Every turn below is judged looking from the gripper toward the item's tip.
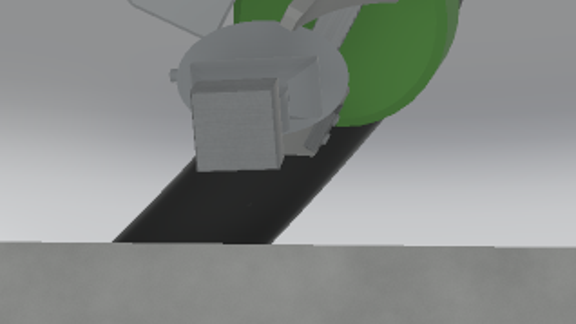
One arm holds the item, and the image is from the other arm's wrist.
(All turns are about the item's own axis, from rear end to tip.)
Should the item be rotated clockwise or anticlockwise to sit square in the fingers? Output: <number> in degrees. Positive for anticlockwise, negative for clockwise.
31
